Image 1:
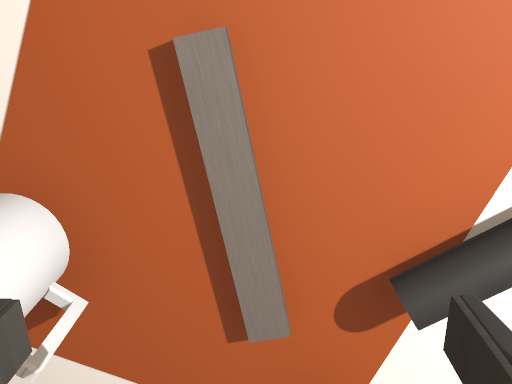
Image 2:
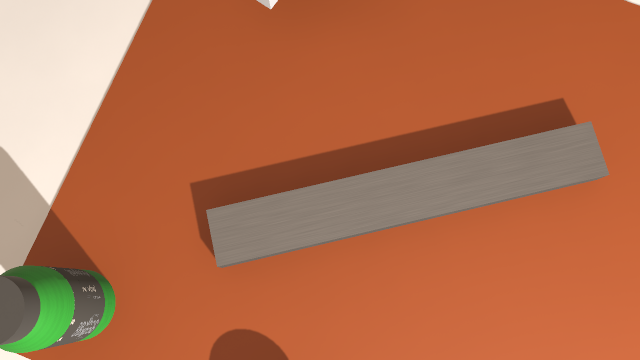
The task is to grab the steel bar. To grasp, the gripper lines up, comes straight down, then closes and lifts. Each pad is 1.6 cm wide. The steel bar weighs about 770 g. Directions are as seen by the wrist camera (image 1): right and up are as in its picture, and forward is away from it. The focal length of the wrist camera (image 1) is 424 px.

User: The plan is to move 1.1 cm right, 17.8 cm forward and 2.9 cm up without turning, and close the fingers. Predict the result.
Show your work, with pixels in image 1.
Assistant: Open fingertips: (186, 199) and (343, 197)
Their height above the table: 0.7 cm
Way in: clear.
The fingers overlap it by 0.8 cm from their tips.
Width at the pads: 3.2 cm
Once gripped, the pads press on it about 5° from head-on.
Weight: about 770 g
Center of mass: (239, 201), 0.2 cm horizontally from the middle of where it's gripped
The pads can hold that.
Answer: It's held firmly, and lifts cleanly.
